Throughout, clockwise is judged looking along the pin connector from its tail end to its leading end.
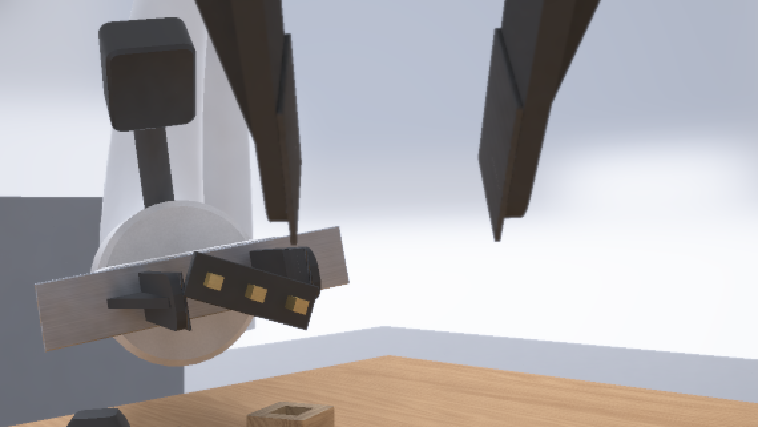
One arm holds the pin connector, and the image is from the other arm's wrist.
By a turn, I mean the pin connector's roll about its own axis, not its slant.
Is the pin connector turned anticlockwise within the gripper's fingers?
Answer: yes
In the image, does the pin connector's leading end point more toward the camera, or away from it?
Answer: toward
